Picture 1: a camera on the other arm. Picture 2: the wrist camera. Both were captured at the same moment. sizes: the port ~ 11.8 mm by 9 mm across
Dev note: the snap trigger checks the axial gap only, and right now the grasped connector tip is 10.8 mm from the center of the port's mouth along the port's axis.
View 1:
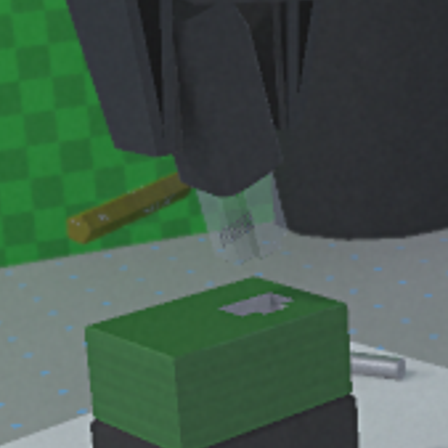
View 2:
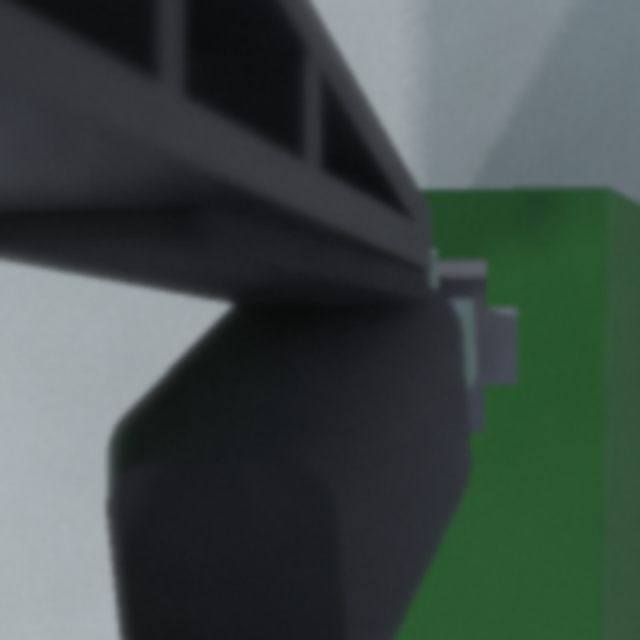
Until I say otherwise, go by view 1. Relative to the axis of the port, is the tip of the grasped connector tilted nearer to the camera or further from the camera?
further

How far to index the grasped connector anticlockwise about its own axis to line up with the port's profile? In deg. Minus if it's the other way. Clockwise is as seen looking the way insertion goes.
-0.7

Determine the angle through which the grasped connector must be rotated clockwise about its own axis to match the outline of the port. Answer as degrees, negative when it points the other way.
+0.7
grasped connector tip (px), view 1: (252, 245)
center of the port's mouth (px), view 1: (256, 304)
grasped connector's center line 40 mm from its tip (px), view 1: (195, 40)
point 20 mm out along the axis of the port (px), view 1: (248, 194)
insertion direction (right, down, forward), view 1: [0.05, 0.96, 0.29]
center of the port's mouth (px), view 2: (438, 346)
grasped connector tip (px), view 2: (392, 337)
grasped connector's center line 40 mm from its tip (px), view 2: (257, 532)
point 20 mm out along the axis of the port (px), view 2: (351, 330)
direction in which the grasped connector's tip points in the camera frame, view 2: [0.13, -0.30, 0.95]
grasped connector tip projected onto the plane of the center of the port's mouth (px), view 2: (437, 345)
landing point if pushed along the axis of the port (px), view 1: (256, 303)
